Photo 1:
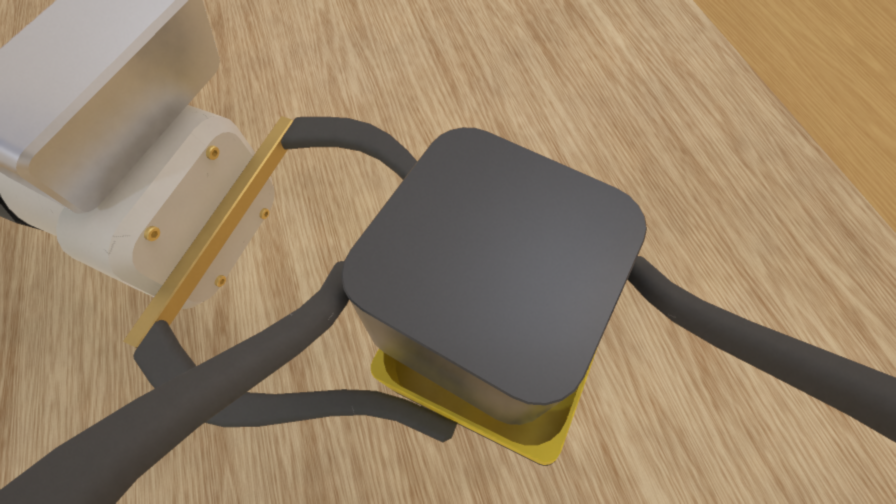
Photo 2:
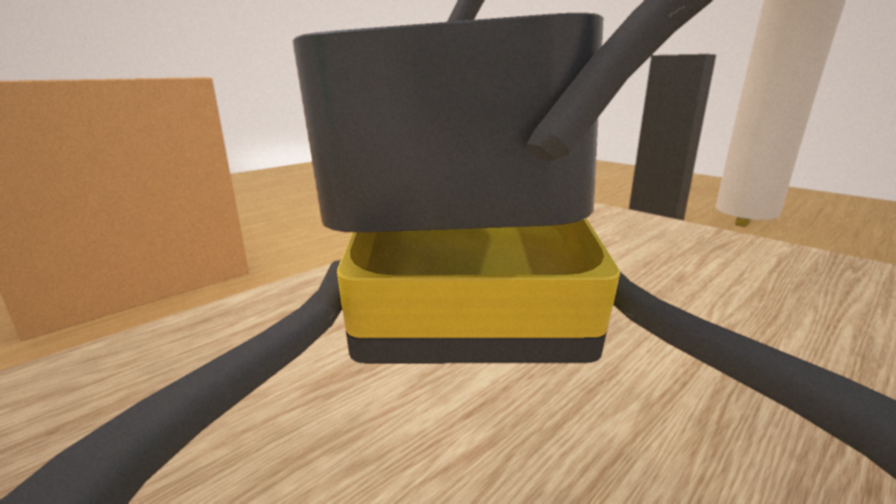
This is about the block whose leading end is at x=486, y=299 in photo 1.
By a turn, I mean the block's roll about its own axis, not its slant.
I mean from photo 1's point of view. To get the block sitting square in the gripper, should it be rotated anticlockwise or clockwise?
anticlockwise

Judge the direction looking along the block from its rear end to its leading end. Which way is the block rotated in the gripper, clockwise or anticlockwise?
clockwise
